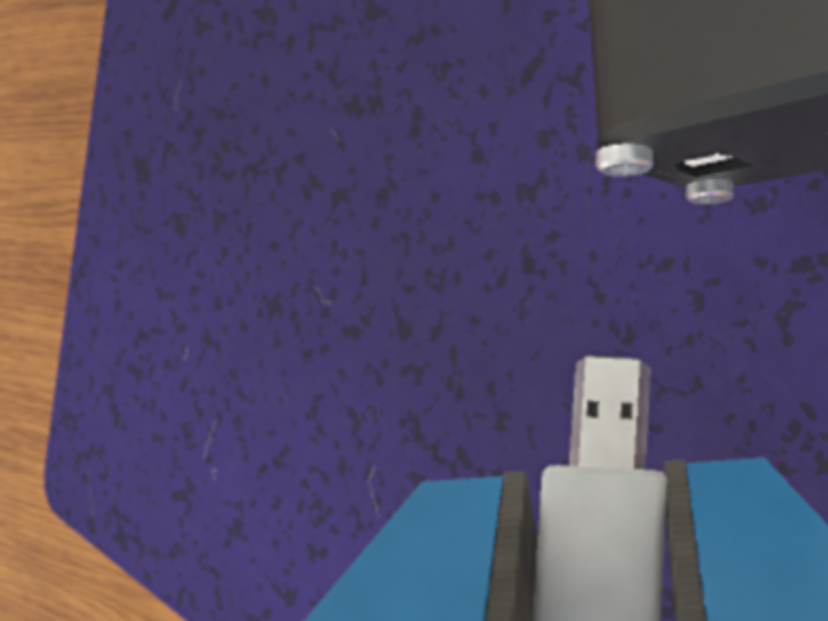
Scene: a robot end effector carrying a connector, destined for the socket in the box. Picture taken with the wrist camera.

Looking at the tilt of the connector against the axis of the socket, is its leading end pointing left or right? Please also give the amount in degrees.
right, 6°

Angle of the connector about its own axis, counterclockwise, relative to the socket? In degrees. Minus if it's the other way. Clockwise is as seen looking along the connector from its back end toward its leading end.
-32

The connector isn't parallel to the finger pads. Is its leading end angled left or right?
right

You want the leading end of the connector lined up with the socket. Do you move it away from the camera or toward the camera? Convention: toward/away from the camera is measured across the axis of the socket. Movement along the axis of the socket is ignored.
away

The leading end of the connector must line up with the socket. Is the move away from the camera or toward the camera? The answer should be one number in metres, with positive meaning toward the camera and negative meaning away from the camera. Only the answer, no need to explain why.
-0.0200

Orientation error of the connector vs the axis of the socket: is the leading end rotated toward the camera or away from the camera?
away

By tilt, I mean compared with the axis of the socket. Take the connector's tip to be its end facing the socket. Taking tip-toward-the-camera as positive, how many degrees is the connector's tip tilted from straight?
-13 degrees
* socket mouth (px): (710, 165)
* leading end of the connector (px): (613, 365)
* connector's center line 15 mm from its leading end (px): (605, 503)
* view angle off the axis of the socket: 76°
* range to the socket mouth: 12.0 cm
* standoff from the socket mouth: 0.0257 m
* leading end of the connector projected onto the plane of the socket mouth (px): (596, 124)
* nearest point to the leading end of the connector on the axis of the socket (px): (722, 363)
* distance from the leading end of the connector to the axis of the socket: 0.0238 m
